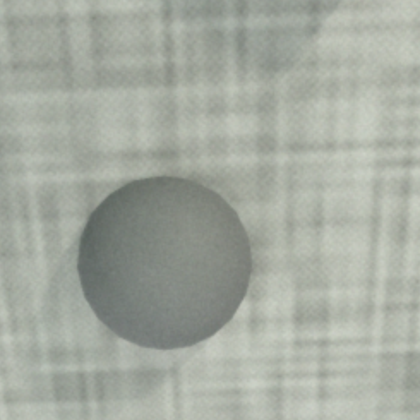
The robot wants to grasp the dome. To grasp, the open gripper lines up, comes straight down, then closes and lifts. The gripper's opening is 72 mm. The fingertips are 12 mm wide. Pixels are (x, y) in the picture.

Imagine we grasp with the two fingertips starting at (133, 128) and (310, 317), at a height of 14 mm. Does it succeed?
No.
